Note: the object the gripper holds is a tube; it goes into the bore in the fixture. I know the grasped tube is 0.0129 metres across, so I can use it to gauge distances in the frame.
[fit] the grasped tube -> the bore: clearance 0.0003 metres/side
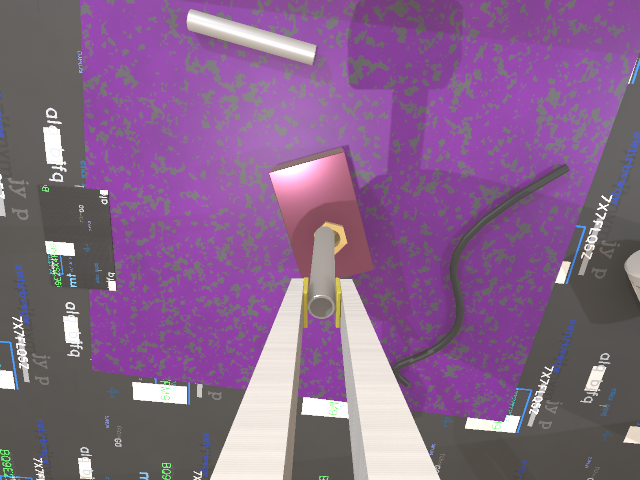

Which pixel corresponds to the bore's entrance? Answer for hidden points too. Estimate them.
(330, 239)
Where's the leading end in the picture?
(324, 235)
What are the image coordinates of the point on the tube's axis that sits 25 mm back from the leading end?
(323, 251)
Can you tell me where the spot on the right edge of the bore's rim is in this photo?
(340, 238)
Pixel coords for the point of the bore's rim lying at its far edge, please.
(331, 248)
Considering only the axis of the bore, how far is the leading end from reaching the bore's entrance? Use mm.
10.4 mm
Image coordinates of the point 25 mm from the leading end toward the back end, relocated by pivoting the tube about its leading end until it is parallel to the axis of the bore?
(325, 247)
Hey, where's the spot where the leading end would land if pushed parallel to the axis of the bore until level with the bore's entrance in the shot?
(324, 231)
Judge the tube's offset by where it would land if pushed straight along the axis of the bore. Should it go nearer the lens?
No
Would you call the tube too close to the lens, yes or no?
Yes
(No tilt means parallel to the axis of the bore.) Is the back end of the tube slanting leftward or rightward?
It slants leftward.
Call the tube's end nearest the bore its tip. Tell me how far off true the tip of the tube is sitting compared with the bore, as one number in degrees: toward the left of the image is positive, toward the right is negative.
-2°
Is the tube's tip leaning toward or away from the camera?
It's leaning toward the camera.
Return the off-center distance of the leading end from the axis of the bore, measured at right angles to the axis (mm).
7.3
